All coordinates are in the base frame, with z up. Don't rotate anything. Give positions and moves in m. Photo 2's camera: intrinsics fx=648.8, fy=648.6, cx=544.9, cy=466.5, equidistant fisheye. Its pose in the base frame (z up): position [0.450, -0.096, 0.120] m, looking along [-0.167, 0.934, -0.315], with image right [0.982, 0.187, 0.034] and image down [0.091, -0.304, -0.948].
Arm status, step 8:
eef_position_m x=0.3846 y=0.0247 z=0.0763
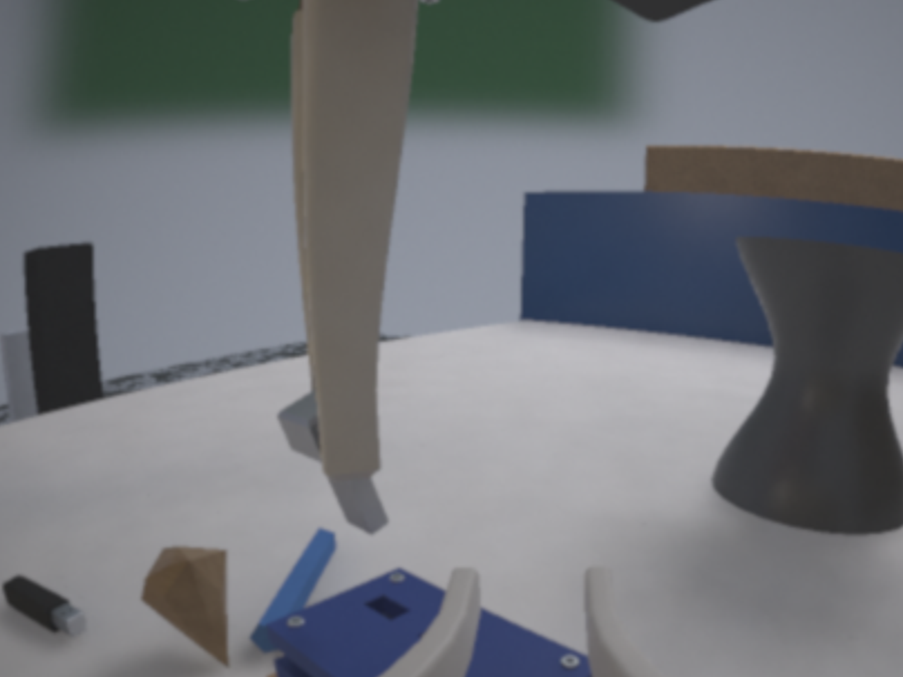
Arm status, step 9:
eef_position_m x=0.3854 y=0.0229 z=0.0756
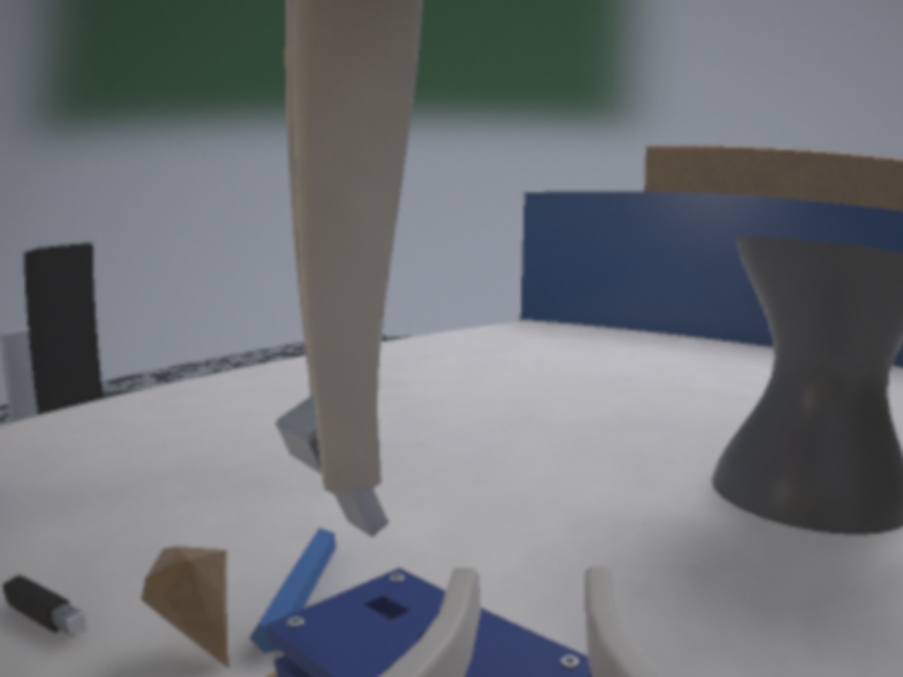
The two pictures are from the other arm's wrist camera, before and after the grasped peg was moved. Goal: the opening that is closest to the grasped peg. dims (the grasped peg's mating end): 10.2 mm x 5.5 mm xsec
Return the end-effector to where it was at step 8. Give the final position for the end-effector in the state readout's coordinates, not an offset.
x=0.3846 y=0.0247 z=0.0763
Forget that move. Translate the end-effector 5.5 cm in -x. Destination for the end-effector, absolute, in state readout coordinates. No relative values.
x=0.3304 y=0.0229 z=0.0756
